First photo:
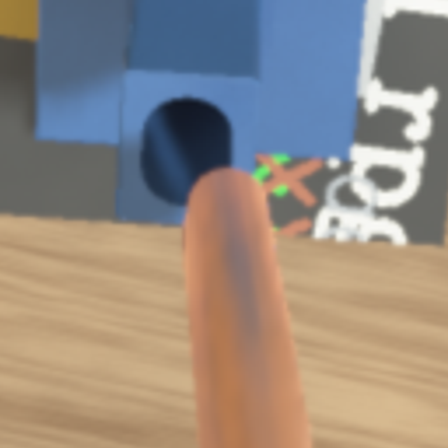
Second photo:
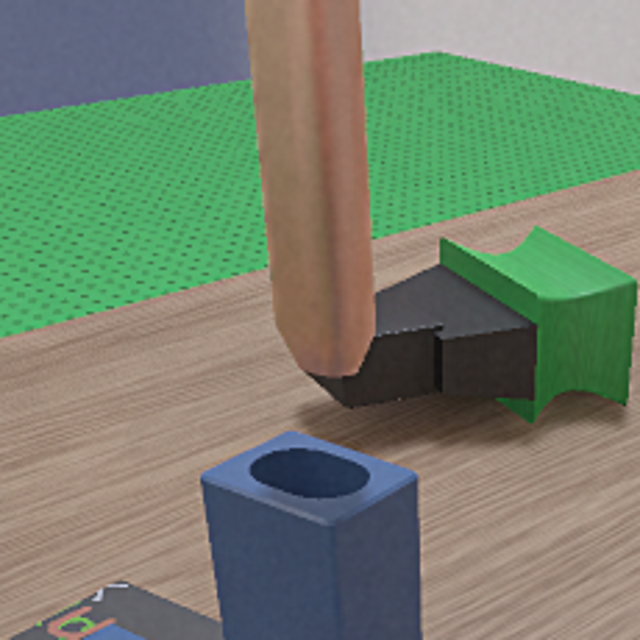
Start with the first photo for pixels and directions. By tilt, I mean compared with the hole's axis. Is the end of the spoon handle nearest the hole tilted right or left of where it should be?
left

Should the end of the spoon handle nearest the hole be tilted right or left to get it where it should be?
right

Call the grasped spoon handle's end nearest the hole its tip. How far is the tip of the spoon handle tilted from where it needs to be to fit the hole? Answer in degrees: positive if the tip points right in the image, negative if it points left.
-4.6°

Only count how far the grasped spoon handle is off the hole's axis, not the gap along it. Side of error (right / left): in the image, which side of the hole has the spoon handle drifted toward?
Right

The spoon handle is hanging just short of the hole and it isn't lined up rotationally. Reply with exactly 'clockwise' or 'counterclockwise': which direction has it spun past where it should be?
clockwise

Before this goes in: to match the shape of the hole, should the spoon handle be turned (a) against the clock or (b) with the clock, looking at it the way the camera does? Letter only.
a

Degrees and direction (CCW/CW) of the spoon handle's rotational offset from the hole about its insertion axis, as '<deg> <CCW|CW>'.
8.9 CW

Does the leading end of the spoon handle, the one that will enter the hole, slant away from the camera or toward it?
away

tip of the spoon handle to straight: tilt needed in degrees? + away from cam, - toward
-4.2°
